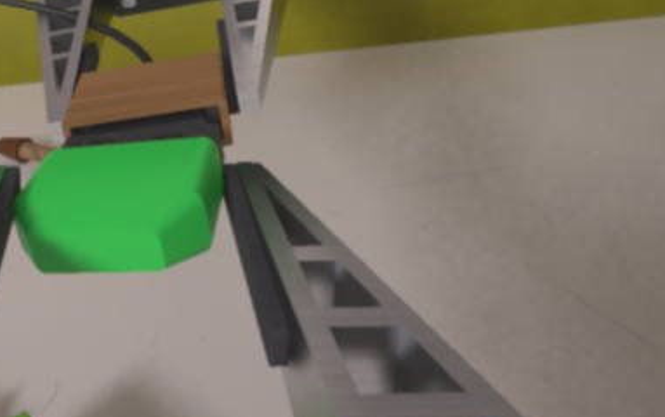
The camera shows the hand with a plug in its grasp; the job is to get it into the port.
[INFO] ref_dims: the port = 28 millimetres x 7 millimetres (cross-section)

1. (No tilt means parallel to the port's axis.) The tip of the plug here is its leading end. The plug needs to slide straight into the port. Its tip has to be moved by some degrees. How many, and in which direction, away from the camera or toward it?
3 degrees, away from the camera.
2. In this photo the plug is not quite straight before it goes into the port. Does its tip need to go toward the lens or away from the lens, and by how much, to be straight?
Away from the lens, 3°
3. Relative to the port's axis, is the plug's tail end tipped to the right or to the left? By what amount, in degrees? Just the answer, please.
10° left
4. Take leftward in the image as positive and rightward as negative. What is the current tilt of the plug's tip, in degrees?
-10°
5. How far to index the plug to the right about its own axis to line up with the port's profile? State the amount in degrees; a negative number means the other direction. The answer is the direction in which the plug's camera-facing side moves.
1
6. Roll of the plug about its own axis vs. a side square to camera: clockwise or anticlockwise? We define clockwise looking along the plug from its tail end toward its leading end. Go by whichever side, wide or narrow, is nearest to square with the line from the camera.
Anticlockwise
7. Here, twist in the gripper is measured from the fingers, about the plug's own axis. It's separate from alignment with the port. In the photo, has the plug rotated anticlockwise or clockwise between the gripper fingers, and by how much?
It has rotated 13° anticlockwise between the fingers.
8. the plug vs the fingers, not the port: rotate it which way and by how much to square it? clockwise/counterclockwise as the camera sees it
clockwise, 13°
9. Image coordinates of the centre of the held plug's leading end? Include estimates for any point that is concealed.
(144, 146)
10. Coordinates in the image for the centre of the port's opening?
(146, 133)
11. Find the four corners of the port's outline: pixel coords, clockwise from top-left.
(69, 127), (218, 104), (225, 139), (77, 161)
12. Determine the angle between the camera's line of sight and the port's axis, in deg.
28
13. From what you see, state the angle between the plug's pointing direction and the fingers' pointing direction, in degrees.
16
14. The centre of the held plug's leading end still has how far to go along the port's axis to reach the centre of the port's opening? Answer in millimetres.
5 mm
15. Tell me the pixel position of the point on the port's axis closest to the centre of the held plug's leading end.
(144, 146)
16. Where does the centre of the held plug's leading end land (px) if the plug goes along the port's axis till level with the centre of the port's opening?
(146, 133)
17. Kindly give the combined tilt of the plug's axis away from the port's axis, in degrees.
10
